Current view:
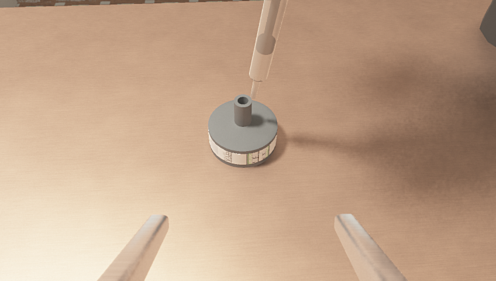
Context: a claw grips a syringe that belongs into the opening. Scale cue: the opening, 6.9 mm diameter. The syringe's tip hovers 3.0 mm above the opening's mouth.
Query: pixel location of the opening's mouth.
[242, 100]
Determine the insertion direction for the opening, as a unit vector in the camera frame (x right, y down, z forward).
[-0.01, 0.63, 0.78]
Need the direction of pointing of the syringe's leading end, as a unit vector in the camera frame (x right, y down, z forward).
[-0.13, 0.52, 0.84]
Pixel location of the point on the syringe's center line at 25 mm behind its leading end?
[259, 69]
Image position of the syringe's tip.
[253, 96]
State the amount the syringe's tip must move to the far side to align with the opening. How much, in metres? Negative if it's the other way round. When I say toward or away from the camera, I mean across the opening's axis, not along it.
-0.0005
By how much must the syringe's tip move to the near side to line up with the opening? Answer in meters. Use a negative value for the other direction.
0.0005
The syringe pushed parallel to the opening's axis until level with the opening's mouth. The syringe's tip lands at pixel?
[253, 100]
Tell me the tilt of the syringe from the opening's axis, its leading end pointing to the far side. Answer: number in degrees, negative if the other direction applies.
7
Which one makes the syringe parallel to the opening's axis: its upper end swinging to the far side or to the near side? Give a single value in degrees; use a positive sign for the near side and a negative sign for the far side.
-7
